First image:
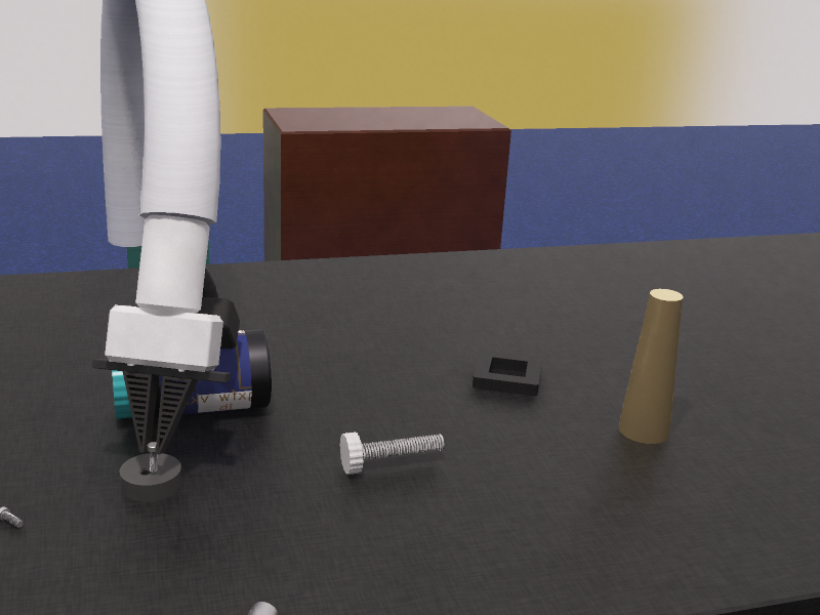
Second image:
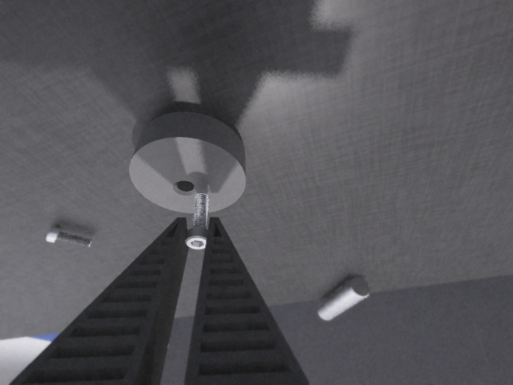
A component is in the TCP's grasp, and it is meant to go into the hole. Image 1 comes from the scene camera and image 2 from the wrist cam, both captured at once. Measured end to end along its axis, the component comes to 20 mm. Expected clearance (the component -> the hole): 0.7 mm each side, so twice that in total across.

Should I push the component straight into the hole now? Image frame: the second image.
Not yet. Swing the component's back end 3.5° away from the viewer, pivoting on its tip. Move the component 7 mm to the left and 1 mm toward the viewer. Then push it straight in.

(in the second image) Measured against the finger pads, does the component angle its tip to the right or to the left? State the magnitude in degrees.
0.0°
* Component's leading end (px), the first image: (153,470)
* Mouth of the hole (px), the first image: (145,471)
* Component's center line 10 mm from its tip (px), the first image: (153,457)
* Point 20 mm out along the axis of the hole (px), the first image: (143,445)
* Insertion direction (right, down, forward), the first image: [-0.05, 0.92, 0.39]
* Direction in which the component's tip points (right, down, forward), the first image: [-0.07, 0.94, 0.34]
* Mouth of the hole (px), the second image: (185,188)
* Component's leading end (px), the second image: (202,197)
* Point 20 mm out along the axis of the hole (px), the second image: (176,236)
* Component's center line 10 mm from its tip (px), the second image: (199,219)
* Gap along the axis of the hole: 3 mm
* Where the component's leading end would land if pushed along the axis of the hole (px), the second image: (202,191)
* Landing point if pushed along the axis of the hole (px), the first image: (153,473)
